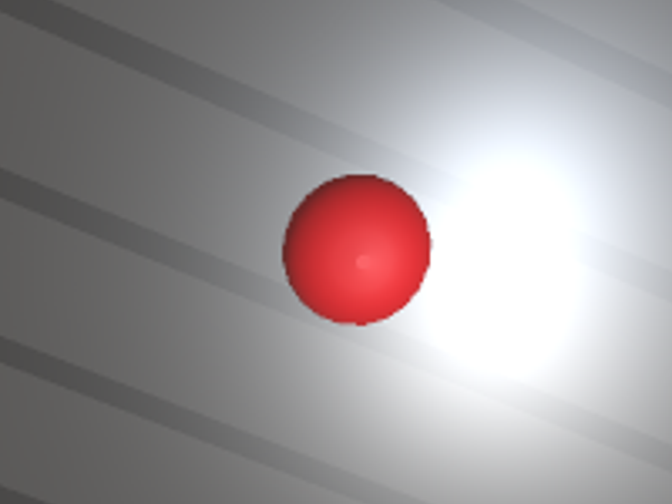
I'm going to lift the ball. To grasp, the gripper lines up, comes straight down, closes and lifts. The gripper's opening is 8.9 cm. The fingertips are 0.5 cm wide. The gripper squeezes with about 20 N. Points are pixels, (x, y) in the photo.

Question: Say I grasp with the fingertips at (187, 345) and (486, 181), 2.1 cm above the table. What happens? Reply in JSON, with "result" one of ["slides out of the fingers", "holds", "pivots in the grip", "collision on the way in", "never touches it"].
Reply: {"result": "holds"}
